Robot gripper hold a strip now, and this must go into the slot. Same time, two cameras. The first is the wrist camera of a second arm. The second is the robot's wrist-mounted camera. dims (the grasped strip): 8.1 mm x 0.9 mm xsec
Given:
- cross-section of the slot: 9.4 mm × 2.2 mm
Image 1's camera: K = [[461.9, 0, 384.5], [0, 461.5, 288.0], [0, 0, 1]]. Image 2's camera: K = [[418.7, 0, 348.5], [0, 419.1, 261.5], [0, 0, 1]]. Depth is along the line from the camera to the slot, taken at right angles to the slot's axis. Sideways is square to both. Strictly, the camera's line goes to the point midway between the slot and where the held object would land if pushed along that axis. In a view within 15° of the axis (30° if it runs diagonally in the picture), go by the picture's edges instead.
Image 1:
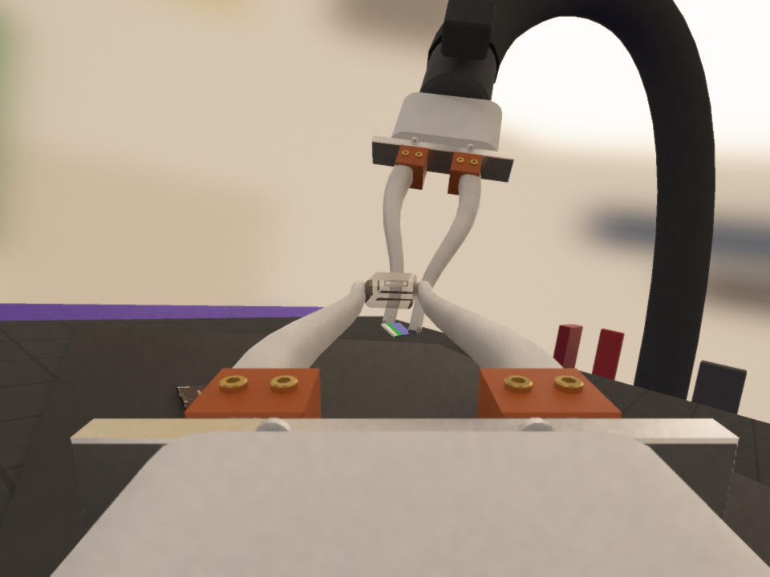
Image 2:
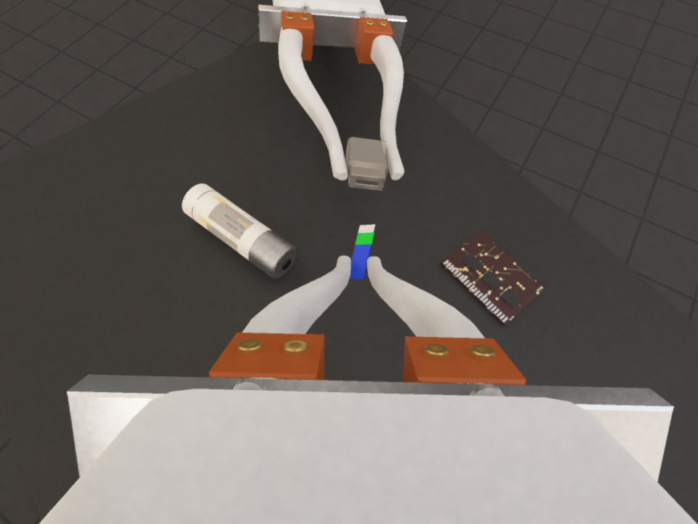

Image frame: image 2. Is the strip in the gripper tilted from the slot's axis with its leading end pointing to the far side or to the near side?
near side
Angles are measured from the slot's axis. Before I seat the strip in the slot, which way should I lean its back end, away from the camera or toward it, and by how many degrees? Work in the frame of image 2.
Toward the camera, by 13 degrees.
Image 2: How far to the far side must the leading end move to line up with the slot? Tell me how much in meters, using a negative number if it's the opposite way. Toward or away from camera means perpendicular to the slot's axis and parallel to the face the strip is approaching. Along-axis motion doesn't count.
-0.023
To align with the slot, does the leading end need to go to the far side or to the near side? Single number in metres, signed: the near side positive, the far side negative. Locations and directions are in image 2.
0.023
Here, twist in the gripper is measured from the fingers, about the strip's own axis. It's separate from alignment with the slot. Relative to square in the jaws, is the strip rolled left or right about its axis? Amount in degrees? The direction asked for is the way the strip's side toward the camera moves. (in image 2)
left, 30°
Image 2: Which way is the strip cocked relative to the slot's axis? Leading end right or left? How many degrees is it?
right, 13°
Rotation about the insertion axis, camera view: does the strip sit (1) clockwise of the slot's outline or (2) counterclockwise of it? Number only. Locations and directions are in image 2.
2
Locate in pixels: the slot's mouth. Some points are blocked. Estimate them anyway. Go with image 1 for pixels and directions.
(396, 281)
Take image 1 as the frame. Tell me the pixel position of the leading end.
(387, 330)
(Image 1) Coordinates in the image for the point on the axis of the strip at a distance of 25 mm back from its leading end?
(404, 328)
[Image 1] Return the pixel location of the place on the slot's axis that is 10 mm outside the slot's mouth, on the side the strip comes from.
(400, 277)
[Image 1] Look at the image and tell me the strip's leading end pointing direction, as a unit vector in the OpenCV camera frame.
[-0.33, -0.05, -0.94]
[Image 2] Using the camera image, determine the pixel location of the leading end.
(367, 225)
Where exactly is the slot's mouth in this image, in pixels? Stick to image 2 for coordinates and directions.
(367, 183)
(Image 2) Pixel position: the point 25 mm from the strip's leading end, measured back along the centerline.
(356, 275)
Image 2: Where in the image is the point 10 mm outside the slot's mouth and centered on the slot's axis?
(367, 200)
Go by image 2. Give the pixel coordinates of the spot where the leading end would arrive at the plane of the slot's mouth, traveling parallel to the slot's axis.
(367, 219)
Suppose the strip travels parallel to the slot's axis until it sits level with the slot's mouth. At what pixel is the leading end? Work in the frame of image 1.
(386, 333)
